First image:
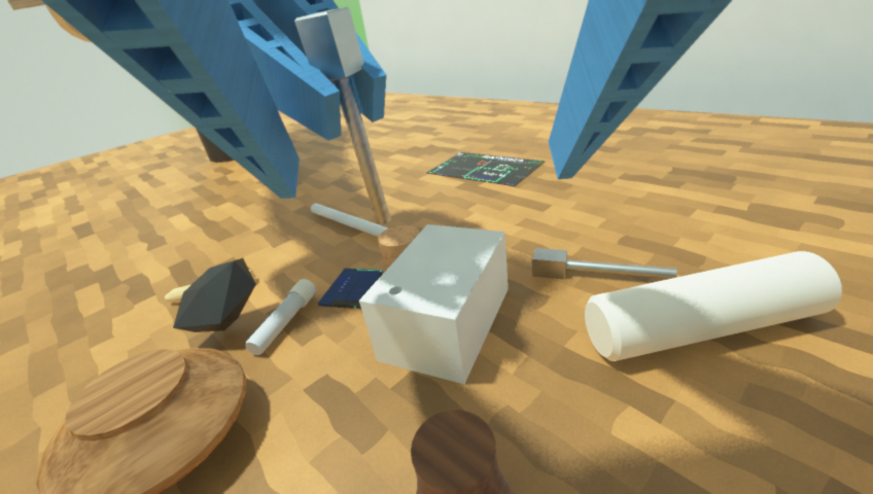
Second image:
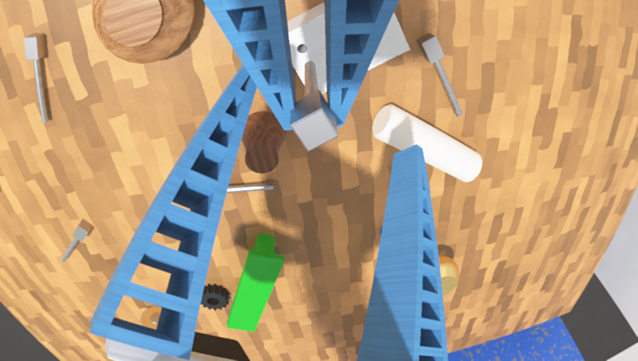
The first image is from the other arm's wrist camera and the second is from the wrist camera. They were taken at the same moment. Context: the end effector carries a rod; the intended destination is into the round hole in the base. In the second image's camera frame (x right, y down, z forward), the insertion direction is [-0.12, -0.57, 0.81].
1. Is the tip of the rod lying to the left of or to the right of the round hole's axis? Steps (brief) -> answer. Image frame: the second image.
Tip at (309, 66), round hole at (302, 48)
Gap along the axis ≈ 30.3 mm
Pushed straight in, it lands at (304, 49)
Its miss has a component of 2.5 px right
Scale that way ≈ 1.9 px/mm
Offset = 2.5 / 1.9 = 1.3 mm
Final answer: right
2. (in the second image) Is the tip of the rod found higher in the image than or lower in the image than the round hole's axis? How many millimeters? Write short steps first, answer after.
Tip at (309, 66), round hole at (302, 48)
Gap along the axis ≈ 30.3 mm
Pushed straight in, it lands at (304, 49)
Its miss has a component of 1.3 px toward the bottom of the picture
Scale that way ≈ 1.81 px/mm
Offset = 1.3 / 1.81 = 0.7 mm
Final answer: lower, 0.7 mm
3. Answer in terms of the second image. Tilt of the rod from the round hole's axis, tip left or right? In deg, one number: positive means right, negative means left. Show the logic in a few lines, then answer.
Tip at (309, 66)
50 mm back along its center line: (313, 111)
If it were straight, that would be at (323, 111)
The difference has a component of 10.3 px left
At about 3.05 px/mm, that's 10.3 / 3.05 = 3.4 mm
Its back end leans asin(3.4 / 50) = 4° that way, so its tip points right
Final answer: +4
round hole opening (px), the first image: (395, 290)
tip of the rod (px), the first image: (383, 220)
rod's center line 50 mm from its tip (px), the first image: (338, 69)
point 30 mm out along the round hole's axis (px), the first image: (379, 222)
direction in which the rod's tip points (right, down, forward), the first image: [0.18, 0.82, 0.54]
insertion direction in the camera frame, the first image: [0.13, 0.85, 0.51]
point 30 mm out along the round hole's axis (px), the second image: (306, 64)
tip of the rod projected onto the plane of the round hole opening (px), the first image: (399, 289)
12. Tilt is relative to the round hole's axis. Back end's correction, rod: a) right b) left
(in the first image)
a
